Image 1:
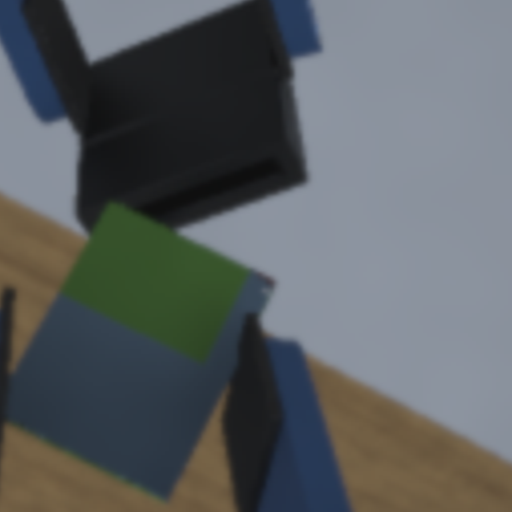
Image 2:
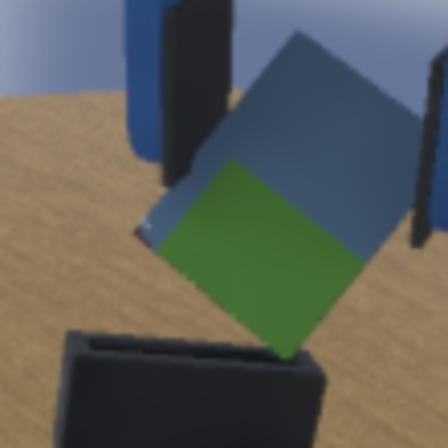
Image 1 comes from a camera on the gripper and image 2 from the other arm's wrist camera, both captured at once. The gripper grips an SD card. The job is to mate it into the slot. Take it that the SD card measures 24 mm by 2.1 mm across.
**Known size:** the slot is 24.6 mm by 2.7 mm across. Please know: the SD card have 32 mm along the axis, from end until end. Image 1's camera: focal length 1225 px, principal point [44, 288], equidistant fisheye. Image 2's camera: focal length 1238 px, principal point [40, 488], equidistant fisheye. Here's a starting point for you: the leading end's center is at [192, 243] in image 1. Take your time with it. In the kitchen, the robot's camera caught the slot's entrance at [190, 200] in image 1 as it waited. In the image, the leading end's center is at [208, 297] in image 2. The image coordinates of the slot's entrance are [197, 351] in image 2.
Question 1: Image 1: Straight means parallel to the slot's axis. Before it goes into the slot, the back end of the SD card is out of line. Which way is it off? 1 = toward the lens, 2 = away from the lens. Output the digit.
2
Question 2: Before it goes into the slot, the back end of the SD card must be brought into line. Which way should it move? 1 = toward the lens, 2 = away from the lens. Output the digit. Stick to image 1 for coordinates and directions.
1
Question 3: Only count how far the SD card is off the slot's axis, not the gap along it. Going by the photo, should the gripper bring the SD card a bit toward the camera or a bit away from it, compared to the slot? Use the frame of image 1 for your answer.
A bit toward the camera, 1.9 mm.
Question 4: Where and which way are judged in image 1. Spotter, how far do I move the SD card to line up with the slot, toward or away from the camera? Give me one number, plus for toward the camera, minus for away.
+1.9 mm
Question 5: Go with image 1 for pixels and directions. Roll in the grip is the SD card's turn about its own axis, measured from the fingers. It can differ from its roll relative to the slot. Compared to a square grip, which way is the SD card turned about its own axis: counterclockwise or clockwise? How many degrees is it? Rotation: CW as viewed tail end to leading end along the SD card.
counterclockwise, 5°
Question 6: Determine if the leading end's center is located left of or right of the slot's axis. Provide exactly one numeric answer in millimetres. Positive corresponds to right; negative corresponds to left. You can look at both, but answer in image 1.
0.0
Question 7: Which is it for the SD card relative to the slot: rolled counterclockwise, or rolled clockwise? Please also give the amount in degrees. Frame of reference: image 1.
clockwise, 35°
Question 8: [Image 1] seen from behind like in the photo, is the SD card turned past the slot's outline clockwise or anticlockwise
clockwise
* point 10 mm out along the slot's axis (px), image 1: [193, 252]
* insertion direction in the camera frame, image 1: [0.06, -0.71, 0.71]
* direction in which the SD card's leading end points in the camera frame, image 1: [0.47, -0.81, 0.34]
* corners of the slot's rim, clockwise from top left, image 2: [93, 339], [293, 355], [299, 364], [96, 347]
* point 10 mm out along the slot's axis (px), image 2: [210, 270]
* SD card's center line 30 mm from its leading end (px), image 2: [367, 100]
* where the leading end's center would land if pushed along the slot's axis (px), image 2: [200, 346]
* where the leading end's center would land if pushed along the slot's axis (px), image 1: [191, 211]
